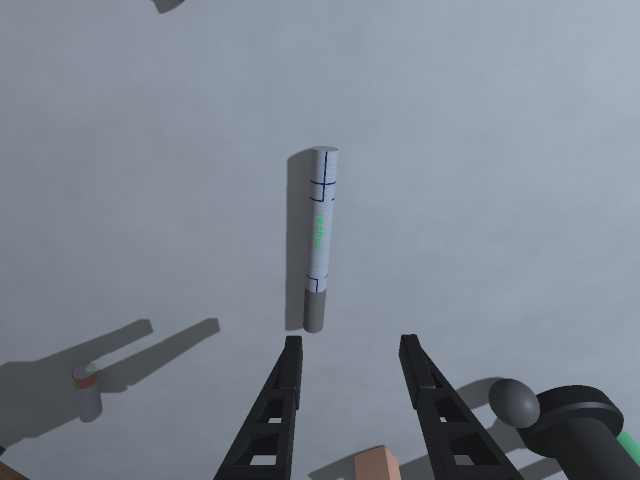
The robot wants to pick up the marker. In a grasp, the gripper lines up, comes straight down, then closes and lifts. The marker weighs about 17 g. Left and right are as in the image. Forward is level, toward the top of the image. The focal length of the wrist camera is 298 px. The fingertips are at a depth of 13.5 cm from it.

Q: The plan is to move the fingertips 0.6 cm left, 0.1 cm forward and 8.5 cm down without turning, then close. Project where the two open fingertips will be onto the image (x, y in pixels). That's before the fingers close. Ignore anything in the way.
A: (302, 250) and (364, 249)

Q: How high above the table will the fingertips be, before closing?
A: 0.6 cm

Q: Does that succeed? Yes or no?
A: Yes

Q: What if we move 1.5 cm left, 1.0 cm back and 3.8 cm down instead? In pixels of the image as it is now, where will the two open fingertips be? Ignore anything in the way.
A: (282, 307) and (357, 306)

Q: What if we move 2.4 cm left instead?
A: (250, 345) and (347, 344)

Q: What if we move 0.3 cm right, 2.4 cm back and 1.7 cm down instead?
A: (311, 354) and (392, 353)

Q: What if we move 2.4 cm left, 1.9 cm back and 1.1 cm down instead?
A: (258, 354) and (343, 353)

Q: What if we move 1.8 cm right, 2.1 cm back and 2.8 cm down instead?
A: (338, 335) and (415, 334)

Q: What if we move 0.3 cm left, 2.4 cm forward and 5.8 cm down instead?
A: (302, 240) and (376, 238)

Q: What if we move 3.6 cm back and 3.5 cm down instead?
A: (307, 343) and (379, 342)

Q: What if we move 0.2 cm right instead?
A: (307, 345) and (404, 344)
